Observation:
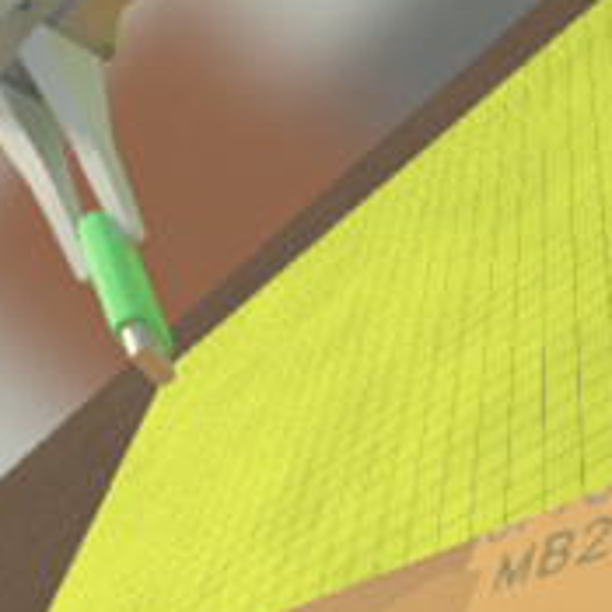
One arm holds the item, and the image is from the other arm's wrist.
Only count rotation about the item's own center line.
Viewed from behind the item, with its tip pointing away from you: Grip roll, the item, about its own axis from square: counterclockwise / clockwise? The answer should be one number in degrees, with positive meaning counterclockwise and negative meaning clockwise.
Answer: 18
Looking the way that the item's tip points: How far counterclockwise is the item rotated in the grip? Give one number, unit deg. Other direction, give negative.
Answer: 18
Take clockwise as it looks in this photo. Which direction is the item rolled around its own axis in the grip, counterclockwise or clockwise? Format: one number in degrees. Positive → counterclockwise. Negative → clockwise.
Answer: -18
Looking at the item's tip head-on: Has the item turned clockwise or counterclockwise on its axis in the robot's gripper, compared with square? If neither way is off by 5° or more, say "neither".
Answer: clockwise
